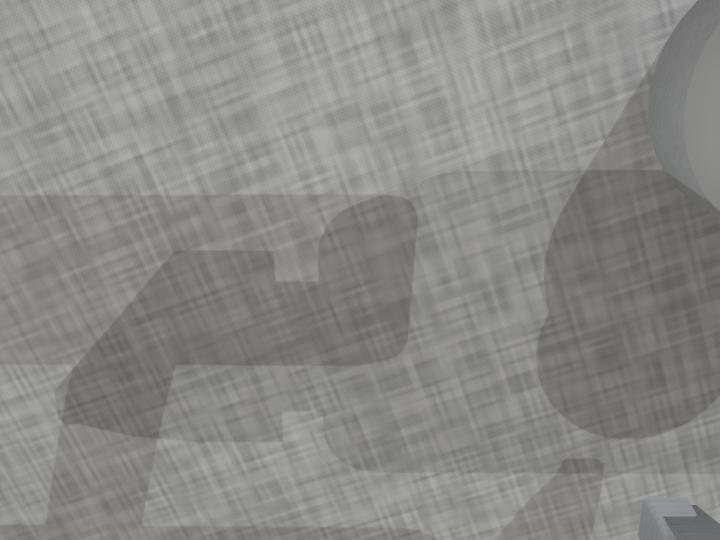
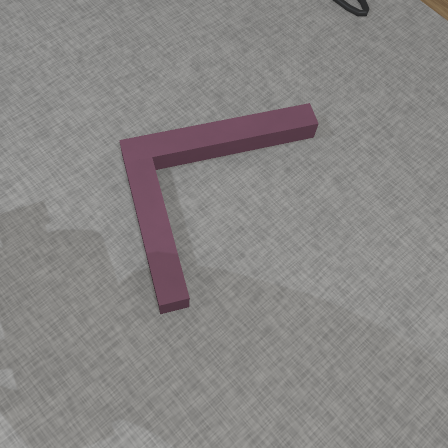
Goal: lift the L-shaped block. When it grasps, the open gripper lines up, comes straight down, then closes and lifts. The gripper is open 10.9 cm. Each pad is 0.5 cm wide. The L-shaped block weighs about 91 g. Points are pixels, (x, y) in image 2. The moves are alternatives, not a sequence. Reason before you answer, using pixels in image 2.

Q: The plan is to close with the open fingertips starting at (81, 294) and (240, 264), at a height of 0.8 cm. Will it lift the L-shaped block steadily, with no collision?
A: Way in: clear.
The fingers overlap it by 1.1 cm from their tips.
Width at the pads: 2.0 cm
Once gripped, the pads press on it head-on.
Weight: about 91 g
Center of mass: (194, 176), 8.2 cm horizontally from the middle of where it's gripped
The pads can hold that.
Answer: Yes.

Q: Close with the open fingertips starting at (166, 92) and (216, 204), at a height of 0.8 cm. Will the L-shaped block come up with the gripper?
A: Way in: clear.
The fingers overlap it by 1.0 cm from their tips.
Width at the pads: 2.0 cm
Once gripped, the pads press on it about 5° from head-on.
Weight: about 91 g
Center of mass: (194, 176), 2.8 cm horizontally from the middle of where it's gripped
The pads can hold that.
Answer: Yes.
